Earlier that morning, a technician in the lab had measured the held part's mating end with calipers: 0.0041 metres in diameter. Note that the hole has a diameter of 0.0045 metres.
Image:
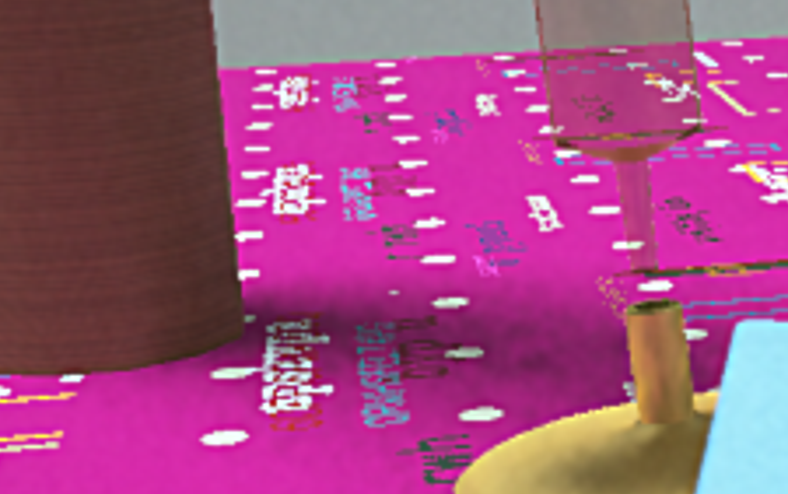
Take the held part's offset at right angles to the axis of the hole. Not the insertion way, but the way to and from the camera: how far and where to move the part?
6.1 mm farther from the camera
